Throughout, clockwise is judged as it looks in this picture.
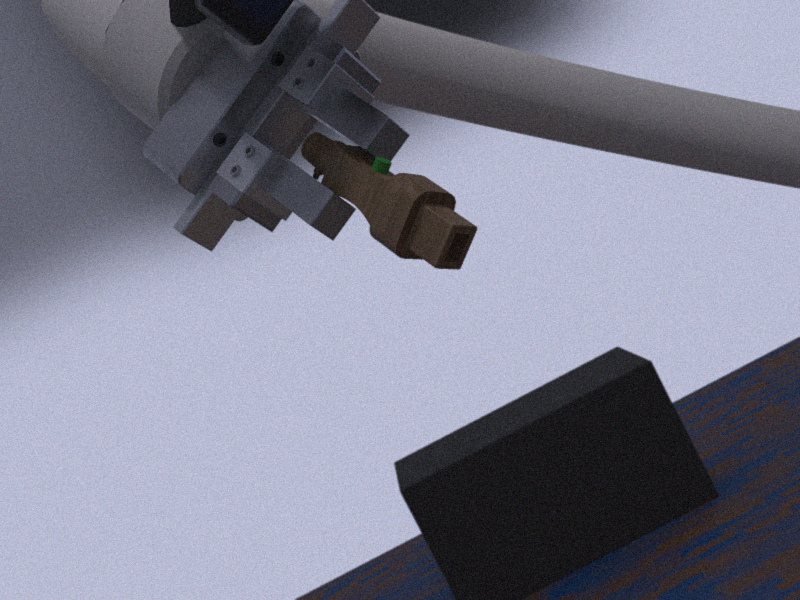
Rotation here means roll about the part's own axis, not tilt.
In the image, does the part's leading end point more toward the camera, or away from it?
toward

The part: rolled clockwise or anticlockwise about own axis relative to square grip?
anticlockwise

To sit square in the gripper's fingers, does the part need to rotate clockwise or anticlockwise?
clockwise
